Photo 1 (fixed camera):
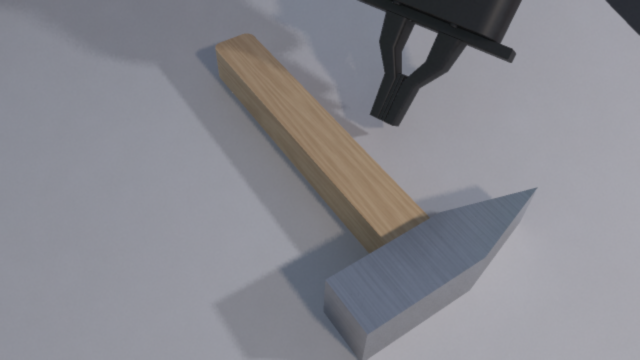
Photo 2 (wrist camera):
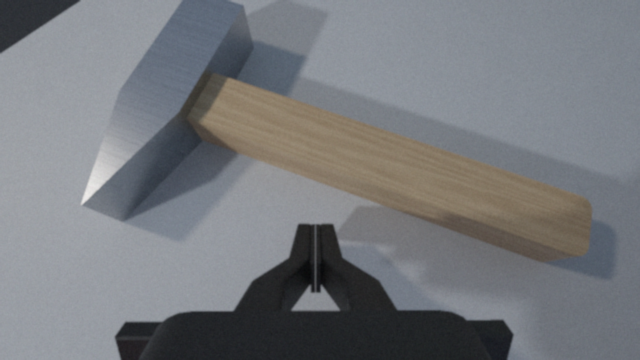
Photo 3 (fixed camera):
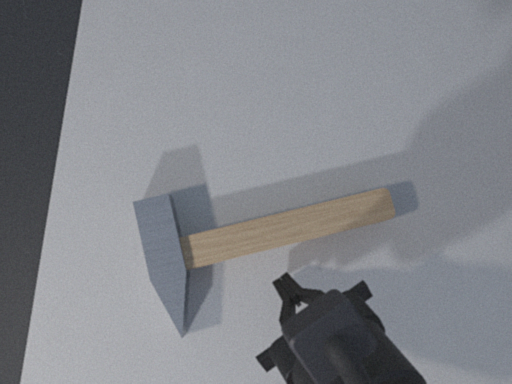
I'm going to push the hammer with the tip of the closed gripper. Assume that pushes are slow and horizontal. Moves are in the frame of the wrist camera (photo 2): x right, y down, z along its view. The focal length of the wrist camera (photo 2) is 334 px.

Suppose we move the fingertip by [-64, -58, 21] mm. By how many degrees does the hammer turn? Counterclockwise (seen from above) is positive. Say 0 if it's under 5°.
0

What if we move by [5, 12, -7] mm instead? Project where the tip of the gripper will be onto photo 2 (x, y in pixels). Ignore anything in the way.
[328, 268]

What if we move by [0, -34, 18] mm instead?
[316, 160]

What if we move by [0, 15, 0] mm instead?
[315, 273]
